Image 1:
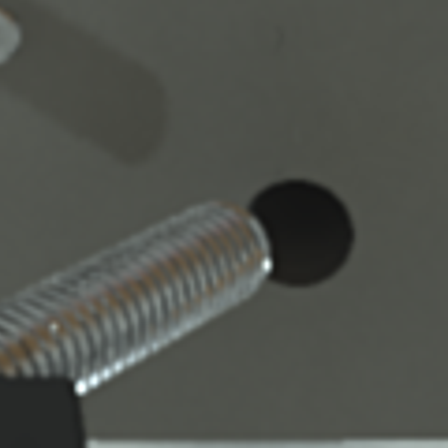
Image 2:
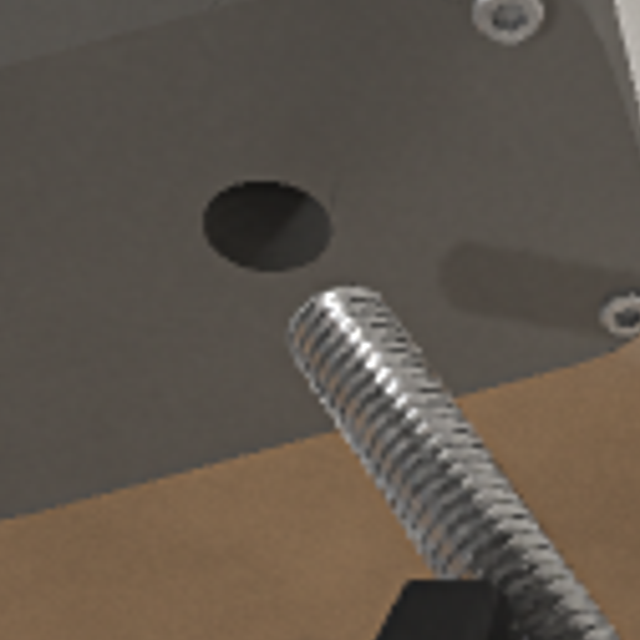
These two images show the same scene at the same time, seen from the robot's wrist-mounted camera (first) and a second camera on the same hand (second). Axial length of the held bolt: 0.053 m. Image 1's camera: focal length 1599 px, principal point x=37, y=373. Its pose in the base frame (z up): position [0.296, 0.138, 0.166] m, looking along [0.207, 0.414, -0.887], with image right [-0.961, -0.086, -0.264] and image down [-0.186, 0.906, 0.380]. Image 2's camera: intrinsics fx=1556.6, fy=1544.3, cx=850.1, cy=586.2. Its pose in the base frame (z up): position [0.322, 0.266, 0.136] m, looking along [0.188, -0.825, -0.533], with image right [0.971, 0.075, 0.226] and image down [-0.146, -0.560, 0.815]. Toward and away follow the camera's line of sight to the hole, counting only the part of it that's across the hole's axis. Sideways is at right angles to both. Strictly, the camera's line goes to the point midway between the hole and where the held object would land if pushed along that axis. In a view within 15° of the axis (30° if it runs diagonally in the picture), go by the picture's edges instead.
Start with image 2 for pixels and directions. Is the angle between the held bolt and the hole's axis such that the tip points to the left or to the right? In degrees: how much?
20° left
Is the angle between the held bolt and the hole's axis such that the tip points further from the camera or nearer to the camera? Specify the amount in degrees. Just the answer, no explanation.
6° further
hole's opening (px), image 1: x=296, y=234
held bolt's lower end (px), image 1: x=226, y=249
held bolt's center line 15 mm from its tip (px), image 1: x=118, y=307
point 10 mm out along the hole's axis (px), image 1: x=280, y=273
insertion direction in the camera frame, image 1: [0.26, -0.38, 0.89]
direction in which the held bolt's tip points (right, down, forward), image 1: [0.59, -0.33, 0.74]
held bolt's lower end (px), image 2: x=336, y=325
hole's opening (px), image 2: x=268, y=227
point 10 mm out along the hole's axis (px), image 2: x=271, y=321
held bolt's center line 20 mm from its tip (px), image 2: x=455, y=501
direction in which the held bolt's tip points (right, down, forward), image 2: [-0.56, -0.69, 0.47]
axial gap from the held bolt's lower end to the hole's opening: 9.9 mm
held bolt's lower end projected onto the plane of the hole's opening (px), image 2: x=330, y=233
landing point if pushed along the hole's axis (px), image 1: x=245, y=211
